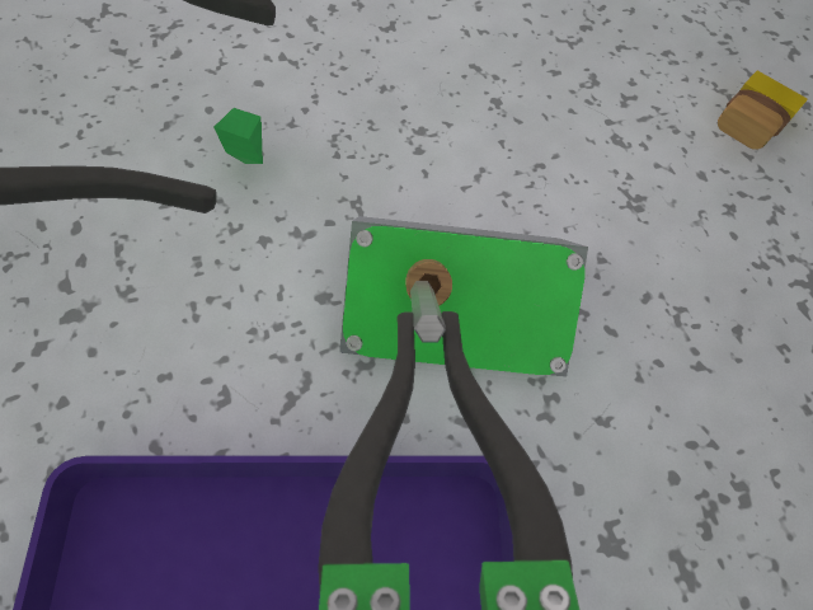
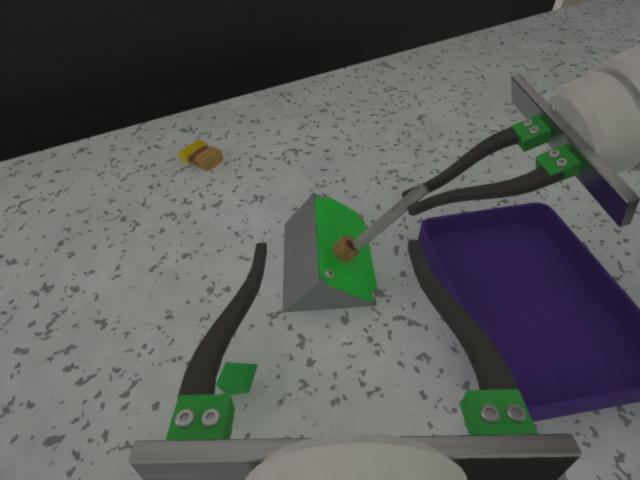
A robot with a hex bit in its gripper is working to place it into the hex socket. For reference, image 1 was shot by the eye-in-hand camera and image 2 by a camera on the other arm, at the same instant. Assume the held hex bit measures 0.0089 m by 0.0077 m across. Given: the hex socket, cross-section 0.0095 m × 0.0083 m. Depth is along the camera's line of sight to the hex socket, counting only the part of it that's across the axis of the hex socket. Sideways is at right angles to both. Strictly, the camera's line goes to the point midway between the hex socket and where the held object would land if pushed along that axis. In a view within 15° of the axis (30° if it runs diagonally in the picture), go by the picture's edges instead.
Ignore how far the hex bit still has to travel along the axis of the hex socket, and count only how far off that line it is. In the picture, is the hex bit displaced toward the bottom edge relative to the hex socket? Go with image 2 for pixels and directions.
Yes

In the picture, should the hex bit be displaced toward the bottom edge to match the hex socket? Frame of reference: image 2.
No

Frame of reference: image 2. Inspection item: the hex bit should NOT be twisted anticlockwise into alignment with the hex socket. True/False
True

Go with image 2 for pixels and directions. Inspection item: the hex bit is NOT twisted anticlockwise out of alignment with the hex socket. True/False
False

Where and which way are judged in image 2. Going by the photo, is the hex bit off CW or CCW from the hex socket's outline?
It's off 7.4° CCW.
